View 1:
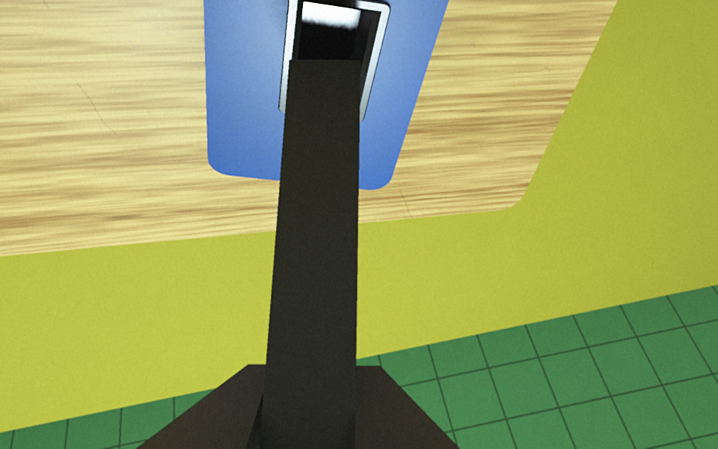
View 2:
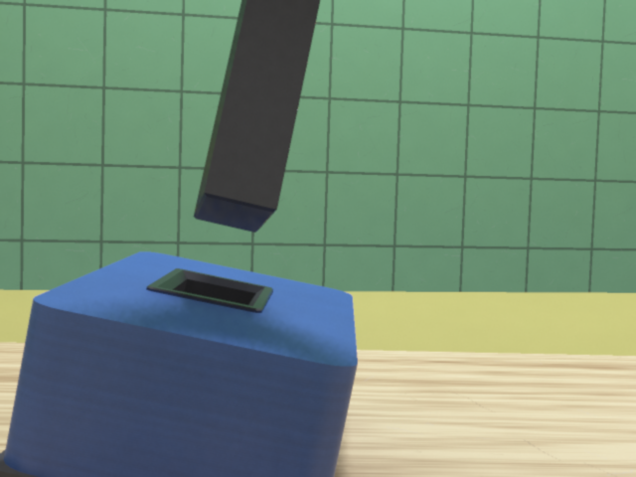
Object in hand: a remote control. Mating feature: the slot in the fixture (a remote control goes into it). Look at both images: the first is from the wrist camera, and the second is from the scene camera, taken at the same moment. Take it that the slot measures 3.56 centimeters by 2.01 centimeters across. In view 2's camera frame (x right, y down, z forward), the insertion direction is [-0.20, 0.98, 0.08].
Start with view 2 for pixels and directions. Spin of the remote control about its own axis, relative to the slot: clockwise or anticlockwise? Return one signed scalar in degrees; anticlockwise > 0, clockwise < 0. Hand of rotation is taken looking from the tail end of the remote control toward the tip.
10

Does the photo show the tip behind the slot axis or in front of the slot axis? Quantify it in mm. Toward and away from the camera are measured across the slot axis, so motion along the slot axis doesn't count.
2.5 mm in front

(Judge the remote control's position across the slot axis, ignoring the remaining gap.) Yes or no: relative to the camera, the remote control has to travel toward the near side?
No

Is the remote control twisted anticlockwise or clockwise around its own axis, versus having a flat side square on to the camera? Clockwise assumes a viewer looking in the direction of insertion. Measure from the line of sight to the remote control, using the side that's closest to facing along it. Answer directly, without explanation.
Anticlockwise

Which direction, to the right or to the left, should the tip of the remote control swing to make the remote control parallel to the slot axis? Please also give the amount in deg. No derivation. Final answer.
1° right

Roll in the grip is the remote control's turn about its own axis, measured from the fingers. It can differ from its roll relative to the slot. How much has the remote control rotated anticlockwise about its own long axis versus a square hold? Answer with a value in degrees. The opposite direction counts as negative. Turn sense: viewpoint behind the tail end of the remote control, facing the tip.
0

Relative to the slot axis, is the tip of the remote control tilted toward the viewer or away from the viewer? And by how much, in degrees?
15° toward

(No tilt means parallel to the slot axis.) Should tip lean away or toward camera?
away

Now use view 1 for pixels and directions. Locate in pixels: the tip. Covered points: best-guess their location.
(327, 97)

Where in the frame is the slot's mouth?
(330, 63)

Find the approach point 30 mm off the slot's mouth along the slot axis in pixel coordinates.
(329, 129)

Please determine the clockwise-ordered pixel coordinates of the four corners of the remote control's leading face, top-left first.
(292, 59), (357, 60), (357, 129), (302, 129)

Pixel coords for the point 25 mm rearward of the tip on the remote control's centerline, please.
(324, 175)

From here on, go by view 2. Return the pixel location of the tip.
(232, 215)

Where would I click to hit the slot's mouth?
(215, 286)

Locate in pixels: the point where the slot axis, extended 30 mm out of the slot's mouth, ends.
(237, 175)

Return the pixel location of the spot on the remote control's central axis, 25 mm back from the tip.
(251, 125)

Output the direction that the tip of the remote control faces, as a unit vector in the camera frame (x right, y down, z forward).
[-0.19, 0.96, -0.19]

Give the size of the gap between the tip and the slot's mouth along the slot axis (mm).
19.6

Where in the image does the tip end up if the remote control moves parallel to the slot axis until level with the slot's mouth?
(217, 288)

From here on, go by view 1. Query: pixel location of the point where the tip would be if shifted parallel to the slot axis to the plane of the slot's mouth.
(328, 56)

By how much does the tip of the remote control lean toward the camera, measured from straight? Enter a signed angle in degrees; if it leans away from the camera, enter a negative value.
15°
